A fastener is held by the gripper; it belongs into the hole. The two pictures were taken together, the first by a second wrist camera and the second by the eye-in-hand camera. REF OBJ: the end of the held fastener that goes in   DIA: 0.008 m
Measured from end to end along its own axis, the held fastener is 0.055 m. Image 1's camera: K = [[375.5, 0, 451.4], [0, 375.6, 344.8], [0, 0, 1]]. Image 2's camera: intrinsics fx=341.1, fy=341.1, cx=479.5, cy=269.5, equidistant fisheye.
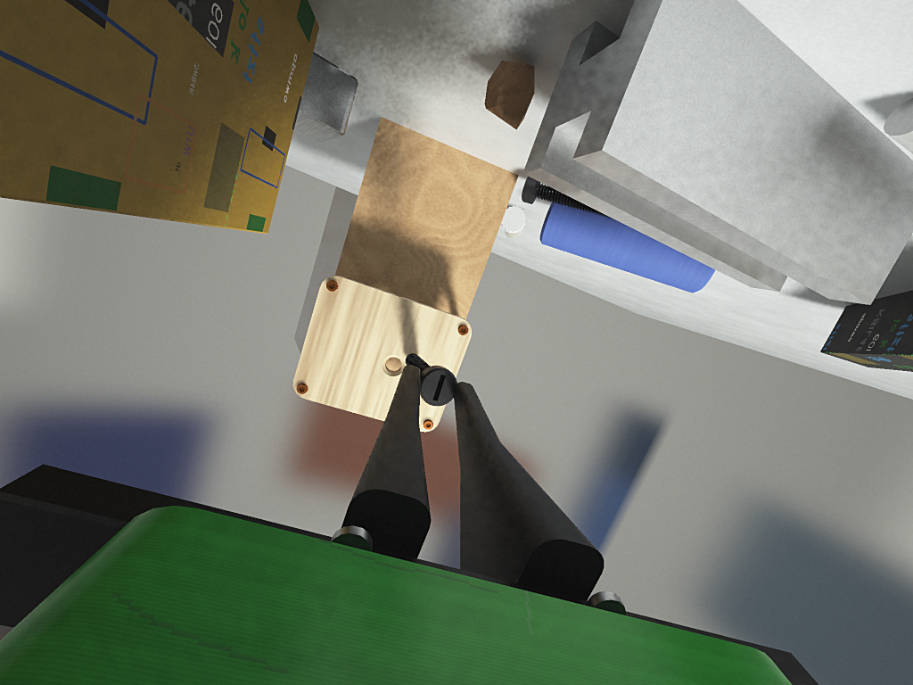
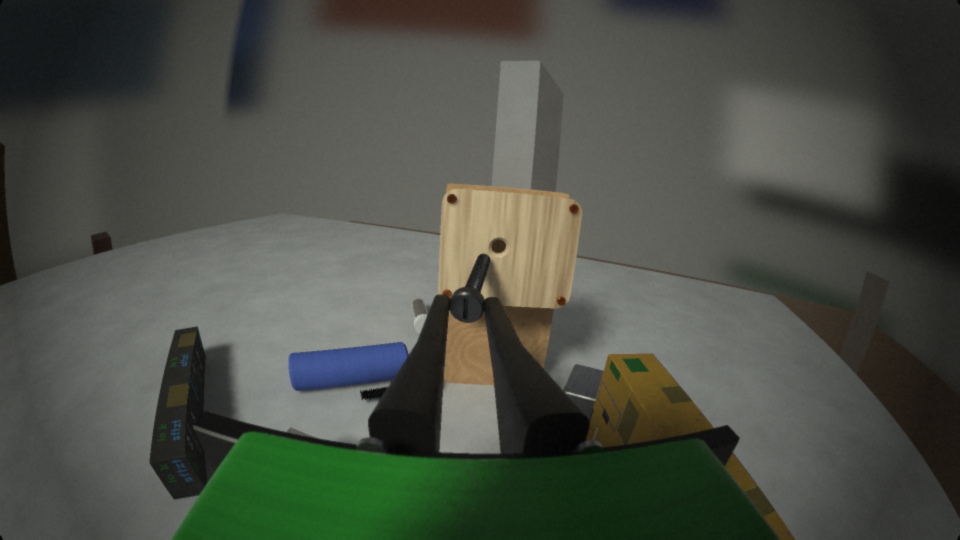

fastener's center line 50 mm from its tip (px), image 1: (435, 384)
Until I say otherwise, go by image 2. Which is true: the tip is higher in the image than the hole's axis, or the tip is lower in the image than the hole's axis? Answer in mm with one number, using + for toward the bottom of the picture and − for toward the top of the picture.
6.2
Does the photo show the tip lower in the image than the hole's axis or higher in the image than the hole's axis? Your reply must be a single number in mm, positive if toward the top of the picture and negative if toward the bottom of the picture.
-6.2
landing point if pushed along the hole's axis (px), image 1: (412, 358)
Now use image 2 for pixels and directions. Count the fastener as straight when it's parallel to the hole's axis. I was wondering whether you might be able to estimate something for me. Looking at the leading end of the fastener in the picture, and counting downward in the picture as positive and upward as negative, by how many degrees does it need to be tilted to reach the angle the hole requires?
+7°
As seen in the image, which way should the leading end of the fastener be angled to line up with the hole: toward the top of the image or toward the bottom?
bottom
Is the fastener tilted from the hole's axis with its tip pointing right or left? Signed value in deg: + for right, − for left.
9
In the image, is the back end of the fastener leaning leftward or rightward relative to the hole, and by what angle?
Leftward, 9°
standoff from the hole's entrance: 3.2 mm
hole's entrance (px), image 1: (393, 365)
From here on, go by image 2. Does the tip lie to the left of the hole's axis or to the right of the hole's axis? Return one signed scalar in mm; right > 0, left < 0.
-8.8
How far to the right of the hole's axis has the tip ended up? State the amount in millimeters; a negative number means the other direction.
-8.8
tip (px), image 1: (412, 360)
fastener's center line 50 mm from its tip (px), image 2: (467, 302)
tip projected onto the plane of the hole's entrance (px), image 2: (483, 258)
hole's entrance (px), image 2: (499, 247)
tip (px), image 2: (483, 259)
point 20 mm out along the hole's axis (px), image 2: (501, 256)
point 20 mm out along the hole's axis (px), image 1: (391, 377)
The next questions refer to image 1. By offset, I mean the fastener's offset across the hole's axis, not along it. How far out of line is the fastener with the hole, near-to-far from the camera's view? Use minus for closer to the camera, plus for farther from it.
-4.7 mm
